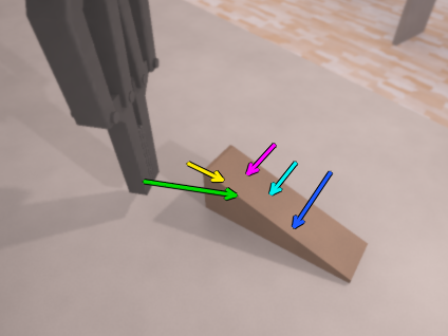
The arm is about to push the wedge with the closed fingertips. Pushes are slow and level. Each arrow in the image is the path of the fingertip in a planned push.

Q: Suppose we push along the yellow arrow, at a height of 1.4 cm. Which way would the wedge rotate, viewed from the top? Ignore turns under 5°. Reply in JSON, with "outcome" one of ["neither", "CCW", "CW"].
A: {"outcome": "neither"}
